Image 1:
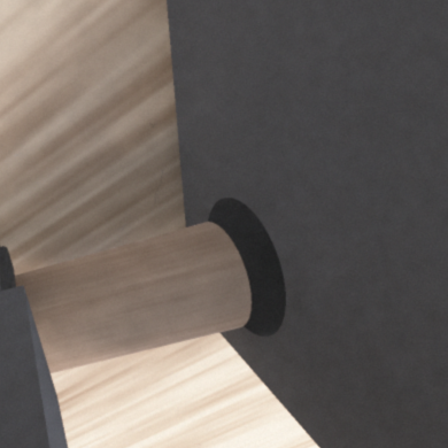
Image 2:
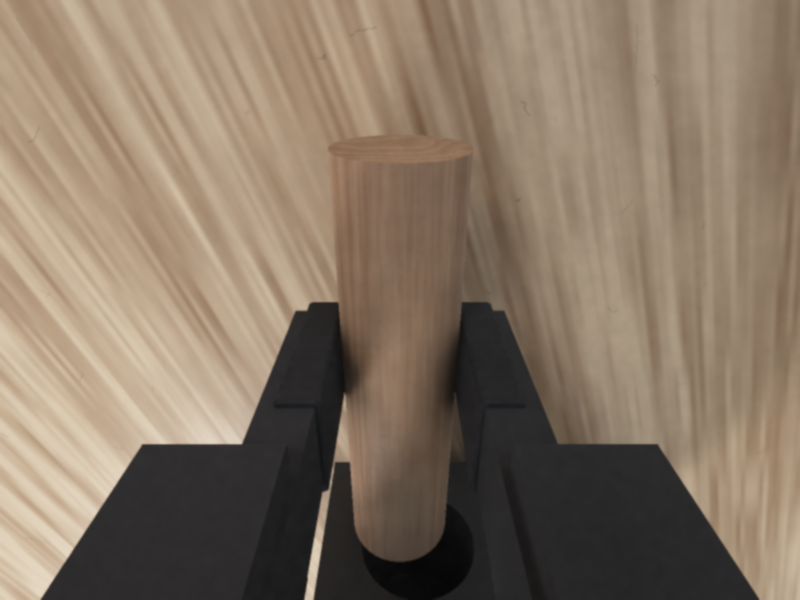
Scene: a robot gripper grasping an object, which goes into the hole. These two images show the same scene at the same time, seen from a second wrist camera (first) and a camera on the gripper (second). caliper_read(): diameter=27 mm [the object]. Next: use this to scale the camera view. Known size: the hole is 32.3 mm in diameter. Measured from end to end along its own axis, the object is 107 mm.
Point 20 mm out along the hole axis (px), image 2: [419, 494]
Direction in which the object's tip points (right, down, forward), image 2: [0.00, 0.87, 0.49]
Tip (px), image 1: [219, 274]
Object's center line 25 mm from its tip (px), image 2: [399, 458]

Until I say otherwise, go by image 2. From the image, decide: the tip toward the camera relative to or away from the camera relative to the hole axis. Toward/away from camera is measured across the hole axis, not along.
Away

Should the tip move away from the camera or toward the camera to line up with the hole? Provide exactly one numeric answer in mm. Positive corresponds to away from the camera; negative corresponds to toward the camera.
-6.8
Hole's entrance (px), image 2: [417, 542]

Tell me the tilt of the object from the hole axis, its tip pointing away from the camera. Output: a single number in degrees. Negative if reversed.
1
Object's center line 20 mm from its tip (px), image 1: [138, 295]
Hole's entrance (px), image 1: [240, 267]

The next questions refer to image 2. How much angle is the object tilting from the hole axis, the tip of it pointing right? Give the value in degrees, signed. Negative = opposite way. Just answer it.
0
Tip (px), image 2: [399, 517]
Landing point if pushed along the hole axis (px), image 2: [399, 520]
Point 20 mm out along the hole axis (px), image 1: [151, 290]
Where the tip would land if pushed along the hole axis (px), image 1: [225, 273]

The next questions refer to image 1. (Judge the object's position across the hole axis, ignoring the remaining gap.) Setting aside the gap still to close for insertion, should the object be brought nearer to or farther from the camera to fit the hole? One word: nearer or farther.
nearer

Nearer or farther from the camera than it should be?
farther
